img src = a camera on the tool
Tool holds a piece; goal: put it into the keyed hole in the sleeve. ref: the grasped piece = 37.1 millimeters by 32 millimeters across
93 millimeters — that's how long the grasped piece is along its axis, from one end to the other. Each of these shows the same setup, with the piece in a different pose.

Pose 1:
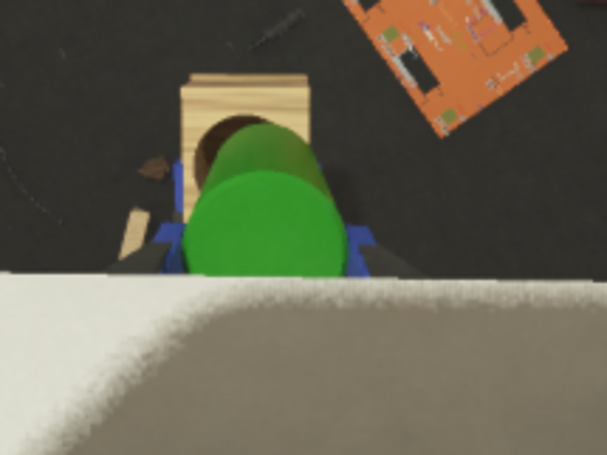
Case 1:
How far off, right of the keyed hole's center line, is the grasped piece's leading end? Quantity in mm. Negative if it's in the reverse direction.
6.6
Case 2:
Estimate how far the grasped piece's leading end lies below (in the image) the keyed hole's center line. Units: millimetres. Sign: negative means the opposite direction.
0.1
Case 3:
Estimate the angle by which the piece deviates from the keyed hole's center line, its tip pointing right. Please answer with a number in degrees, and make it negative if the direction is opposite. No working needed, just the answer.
0
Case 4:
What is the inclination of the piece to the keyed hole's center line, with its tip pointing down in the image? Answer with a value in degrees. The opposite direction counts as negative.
0
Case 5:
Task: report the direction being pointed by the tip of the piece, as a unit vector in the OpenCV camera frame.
[-0.01, -0.23, 0.97]
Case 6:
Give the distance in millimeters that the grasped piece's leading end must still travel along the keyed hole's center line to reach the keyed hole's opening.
Unclear from nearly end-on: probably 11 to 37 mm. A look from the side would help.

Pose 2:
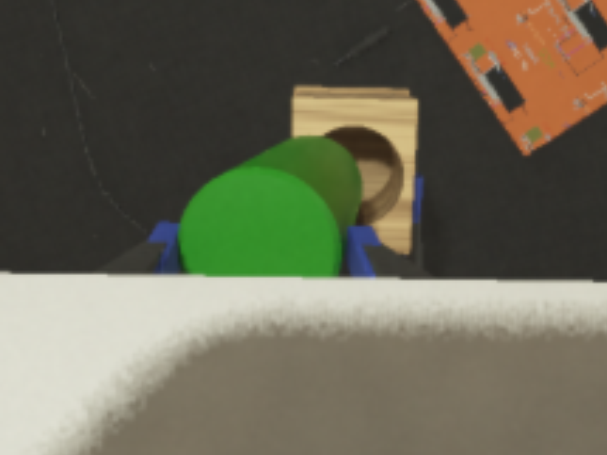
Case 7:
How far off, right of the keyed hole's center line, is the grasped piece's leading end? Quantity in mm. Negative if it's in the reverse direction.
-13.4
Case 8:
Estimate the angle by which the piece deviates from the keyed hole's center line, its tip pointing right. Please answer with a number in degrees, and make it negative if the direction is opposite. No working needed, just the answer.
5
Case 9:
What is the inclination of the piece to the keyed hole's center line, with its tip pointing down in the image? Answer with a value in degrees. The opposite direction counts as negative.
2
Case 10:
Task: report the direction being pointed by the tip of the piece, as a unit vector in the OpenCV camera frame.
[0.15, -0.19, 0.97]
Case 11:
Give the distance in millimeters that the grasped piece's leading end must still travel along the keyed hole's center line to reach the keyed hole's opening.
Unclear from nearly end-on: probably 17 to 44 mm. A look from the side would help.

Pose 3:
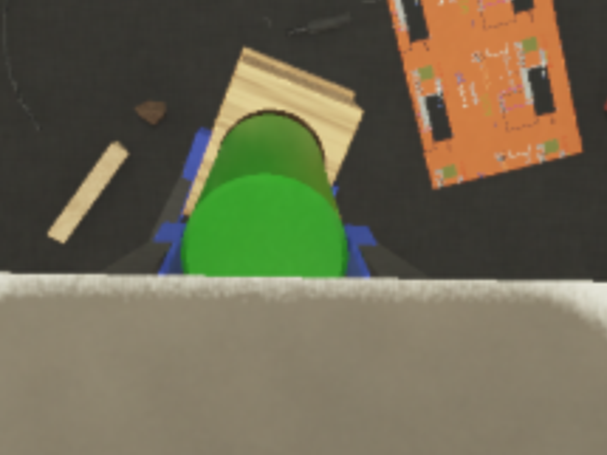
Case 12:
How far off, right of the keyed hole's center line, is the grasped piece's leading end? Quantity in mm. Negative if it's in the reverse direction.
-0.4
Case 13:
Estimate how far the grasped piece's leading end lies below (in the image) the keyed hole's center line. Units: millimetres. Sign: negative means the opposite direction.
-0.2
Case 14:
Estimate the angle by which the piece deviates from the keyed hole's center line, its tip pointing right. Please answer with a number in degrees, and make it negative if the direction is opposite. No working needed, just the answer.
0
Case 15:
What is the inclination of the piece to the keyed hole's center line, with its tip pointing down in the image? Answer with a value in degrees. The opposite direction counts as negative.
0
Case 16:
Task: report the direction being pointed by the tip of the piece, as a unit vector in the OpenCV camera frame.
[0.00, -0.27, 0.96]
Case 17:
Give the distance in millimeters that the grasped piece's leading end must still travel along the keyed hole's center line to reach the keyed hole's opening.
Unclear from nearly end-on: probably 1 to 27 mm. A look from the side would help.

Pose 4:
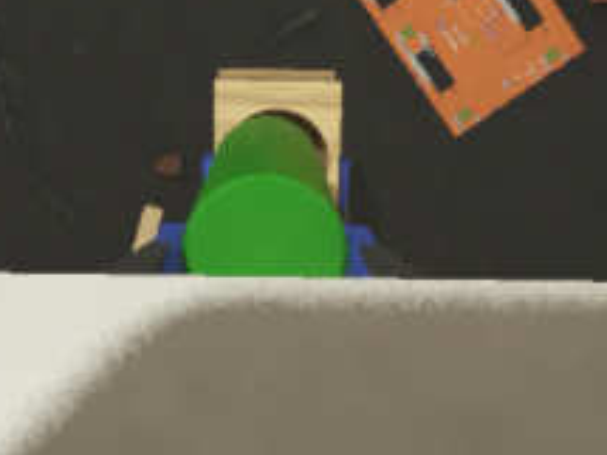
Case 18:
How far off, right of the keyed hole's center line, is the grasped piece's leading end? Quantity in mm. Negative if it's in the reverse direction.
-3.2
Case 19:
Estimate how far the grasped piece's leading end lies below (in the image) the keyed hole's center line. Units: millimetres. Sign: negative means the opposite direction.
-0.3
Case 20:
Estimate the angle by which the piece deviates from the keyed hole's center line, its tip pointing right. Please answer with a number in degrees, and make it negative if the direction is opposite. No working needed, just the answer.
0
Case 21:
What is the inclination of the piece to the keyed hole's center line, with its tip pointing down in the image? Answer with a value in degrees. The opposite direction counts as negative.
-1
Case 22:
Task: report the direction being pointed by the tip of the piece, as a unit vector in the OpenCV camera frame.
[-0.01, -0.26, 0.97]
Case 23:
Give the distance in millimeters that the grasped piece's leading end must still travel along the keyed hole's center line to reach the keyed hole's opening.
Unclear from nearly end-on: probably 11 to 38 mm. A look from the side would help.
